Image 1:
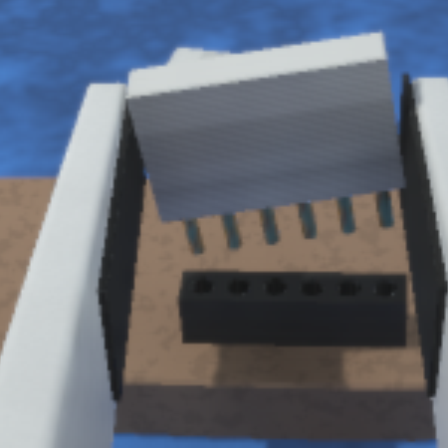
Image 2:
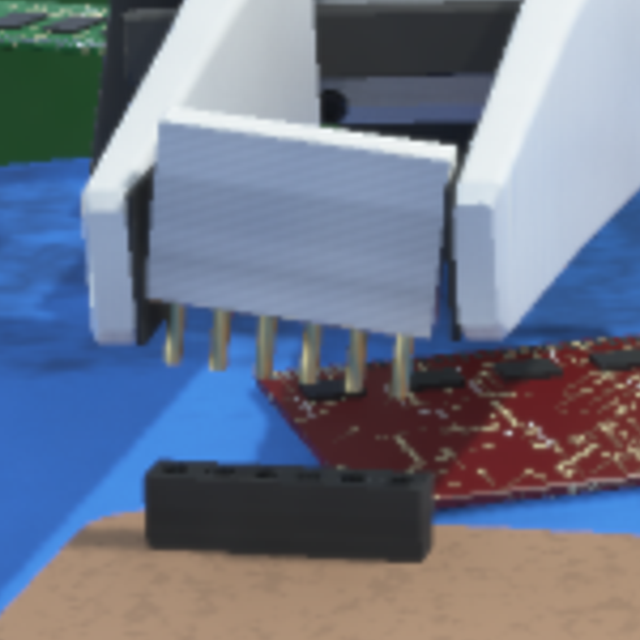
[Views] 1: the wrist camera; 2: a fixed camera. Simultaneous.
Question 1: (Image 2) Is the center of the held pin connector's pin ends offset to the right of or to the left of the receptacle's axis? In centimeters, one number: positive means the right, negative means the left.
0.02

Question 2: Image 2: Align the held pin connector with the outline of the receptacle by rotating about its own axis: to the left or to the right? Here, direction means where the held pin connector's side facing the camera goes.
Left

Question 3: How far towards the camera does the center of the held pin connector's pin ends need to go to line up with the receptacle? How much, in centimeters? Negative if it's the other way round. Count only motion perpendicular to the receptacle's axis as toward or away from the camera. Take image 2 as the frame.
0.17

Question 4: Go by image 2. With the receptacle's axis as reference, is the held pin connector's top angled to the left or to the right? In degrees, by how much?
7 degrees right

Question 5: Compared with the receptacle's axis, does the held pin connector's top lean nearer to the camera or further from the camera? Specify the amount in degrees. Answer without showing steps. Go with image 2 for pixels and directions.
1 degree nearer

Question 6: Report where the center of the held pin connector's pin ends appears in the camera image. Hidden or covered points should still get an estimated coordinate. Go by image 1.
(291, 237)

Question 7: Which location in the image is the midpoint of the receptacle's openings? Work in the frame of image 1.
(293, 286)

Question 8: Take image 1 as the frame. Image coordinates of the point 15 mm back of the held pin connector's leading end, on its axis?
(272, 147)

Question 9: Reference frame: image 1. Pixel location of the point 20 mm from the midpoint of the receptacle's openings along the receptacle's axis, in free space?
(288, 172)

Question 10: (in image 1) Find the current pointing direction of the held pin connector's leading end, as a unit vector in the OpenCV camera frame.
[0.19, 0.82, 0.54]

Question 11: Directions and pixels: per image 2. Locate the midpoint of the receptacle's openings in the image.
(287, 474)

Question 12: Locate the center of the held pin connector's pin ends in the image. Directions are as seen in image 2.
(285, 378)

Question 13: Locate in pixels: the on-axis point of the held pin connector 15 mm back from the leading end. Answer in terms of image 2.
(298, 246)

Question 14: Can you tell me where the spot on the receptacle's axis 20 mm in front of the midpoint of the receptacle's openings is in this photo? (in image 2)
(280, 298)

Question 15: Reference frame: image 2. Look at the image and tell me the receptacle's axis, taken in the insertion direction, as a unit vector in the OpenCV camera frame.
[0.02, 0.91, 0.41]

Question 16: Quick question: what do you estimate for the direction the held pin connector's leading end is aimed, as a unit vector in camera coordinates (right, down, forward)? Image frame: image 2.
[-0.10, 0.90, 0.42]

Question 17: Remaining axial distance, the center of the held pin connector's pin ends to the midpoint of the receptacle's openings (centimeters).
1.05 cm

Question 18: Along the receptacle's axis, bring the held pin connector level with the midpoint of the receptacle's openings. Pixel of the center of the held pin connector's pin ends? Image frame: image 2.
(289, 469)

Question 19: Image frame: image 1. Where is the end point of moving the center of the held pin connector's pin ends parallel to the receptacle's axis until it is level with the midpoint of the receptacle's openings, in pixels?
(294, 295)
